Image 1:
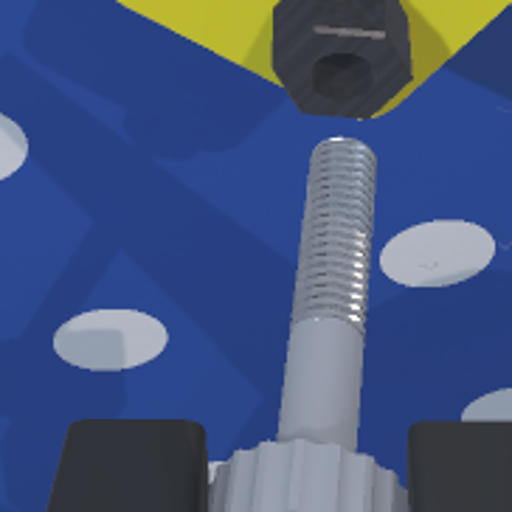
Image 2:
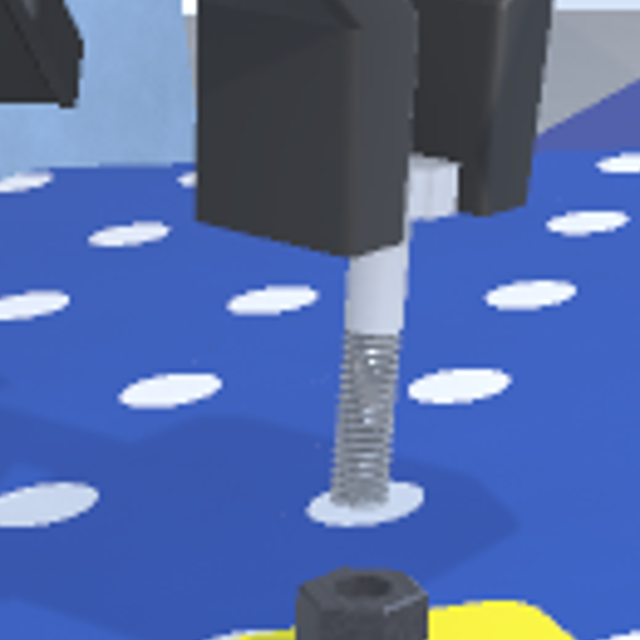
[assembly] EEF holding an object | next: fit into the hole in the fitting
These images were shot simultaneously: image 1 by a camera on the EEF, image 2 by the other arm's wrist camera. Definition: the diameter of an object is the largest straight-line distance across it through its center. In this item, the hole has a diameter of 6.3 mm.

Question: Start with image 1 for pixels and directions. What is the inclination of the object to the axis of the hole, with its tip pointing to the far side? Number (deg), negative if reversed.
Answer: 1
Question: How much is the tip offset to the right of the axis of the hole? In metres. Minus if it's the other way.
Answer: 0.000
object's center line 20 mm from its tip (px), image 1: [324, 365]
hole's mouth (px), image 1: [342, 76]
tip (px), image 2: [358, 502]
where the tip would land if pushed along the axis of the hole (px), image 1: [342, 81]
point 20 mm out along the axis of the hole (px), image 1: [346, 262]
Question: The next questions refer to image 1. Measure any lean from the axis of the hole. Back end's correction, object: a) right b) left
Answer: a
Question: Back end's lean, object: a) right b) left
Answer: b
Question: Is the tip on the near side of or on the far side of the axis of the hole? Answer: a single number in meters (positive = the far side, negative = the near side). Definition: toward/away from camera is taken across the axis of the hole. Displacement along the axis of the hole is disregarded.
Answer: 0.001
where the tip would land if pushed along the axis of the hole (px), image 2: [357, 586]
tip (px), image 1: [344, 158]
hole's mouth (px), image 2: [362, 587]
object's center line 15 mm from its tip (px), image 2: [370, 356]
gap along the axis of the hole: 0.009 m
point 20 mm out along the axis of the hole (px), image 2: [365, 397]
